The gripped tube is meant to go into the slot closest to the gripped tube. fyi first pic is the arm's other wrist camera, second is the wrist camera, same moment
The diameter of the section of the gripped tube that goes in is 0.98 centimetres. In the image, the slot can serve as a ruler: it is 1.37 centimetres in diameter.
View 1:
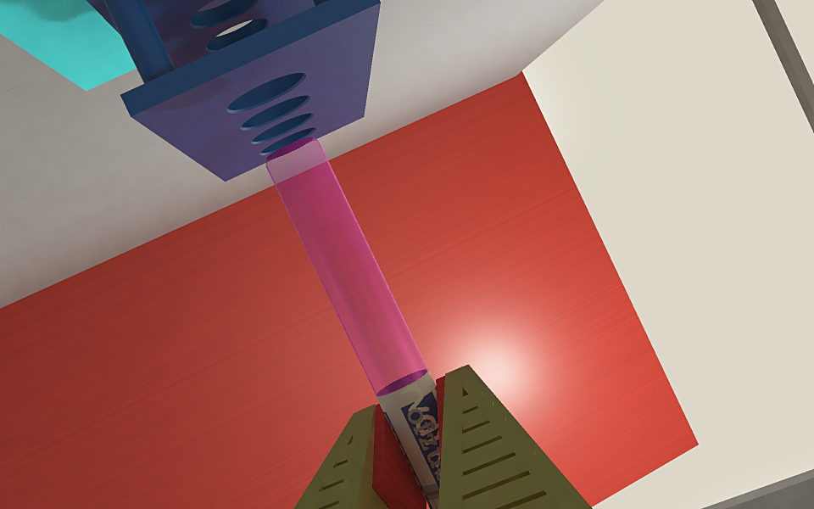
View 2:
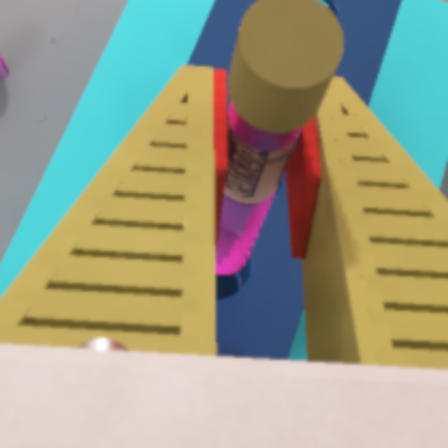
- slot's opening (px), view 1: [266, 93]
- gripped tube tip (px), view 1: [289, 148]
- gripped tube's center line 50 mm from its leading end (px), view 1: [418, 417]
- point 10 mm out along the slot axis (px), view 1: [292, 147]
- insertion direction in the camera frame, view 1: [-0.43, -0.90, -0.02]
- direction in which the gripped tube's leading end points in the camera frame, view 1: [-0.43, -0.90, -0.03]
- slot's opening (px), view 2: [215, 261]
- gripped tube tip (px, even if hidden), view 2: [222, 248]
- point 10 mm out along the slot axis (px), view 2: [219, 248]
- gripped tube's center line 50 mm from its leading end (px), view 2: [253, 154]
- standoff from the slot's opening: 9.9 mm
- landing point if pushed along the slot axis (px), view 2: [218, 261]
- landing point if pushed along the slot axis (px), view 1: [263, 94]
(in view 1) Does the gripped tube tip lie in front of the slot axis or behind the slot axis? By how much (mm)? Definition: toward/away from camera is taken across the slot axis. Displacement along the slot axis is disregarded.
behind, 0.2 mm
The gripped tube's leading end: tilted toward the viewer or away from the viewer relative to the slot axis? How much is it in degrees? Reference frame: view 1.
toward, 0.1°
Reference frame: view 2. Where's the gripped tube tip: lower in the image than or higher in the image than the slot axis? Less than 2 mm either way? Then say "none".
none
